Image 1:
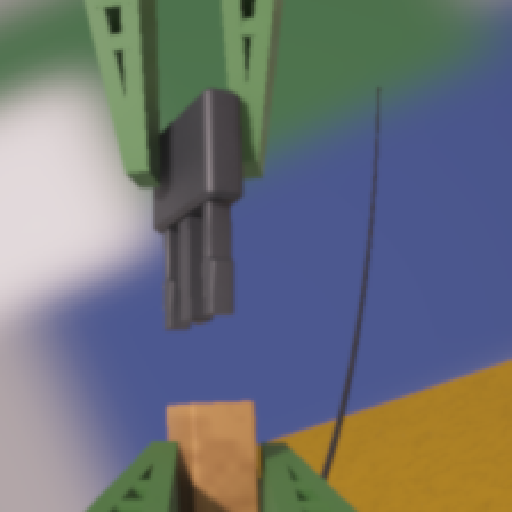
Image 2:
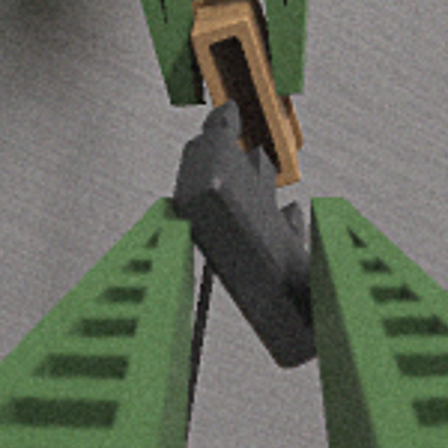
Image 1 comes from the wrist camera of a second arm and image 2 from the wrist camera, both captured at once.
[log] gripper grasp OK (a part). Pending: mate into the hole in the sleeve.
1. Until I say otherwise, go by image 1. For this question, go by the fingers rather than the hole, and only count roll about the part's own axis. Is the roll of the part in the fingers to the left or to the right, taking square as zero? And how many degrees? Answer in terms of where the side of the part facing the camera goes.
Right, 31°
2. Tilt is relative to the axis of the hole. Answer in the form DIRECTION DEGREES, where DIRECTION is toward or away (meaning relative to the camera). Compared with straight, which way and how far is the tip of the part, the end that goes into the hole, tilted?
toward 2
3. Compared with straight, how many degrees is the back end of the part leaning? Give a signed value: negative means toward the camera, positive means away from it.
+2°
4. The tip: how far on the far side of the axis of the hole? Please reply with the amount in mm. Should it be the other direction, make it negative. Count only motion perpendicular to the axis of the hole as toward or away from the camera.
4.6
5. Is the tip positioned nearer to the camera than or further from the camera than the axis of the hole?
Further
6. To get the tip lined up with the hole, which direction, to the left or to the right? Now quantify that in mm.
Right, 1.0 mm
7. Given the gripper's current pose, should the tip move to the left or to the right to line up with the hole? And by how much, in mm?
Right, 1.0 mm
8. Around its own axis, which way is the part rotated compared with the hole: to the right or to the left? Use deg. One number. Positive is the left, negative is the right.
-13
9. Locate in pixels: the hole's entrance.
[206, 403]
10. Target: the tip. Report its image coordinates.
[197, 322]
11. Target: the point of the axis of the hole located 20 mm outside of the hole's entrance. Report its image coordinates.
[201, 291]
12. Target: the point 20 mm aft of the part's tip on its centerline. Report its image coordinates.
[195, 216]
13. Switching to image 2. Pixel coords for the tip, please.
[256, 163]
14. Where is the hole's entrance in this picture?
[246, 110]
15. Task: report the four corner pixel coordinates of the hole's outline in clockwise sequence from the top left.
[206, 44], [238, 34], [284, 173], [253, 182]
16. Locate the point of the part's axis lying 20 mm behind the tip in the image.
[254, 215]
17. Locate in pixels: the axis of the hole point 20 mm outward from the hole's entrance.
[245, 147]
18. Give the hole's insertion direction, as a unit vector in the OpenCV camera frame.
[-0.02, -0.26, 0.96]
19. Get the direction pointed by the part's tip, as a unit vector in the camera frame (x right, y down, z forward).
[0.00, -0.30, 0.96]
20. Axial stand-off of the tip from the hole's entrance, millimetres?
15.0 mm
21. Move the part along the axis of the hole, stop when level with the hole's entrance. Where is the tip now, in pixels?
[255, 134]
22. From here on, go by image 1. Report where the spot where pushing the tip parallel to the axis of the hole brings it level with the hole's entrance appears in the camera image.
[200, 404]
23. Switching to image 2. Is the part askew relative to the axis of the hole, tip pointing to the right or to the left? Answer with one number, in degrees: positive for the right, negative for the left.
1
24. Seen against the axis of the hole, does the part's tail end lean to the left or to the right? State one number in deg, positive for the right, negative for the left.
-1
